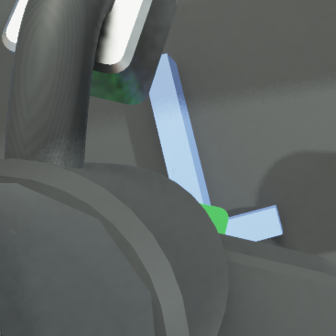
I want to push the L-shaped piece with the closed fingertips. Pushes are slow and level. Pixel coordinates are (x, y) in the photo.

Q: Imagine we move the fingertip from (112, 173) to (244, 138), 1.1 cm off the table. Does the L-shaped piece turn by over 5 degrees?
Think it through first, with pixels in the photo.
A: In the photo, it goes mostly right.
The center of mass is at (197, 172).
The push's line passes above the center of mass.
Pushing right, above the center of mass, turns it clockwise.
Answer: Yes
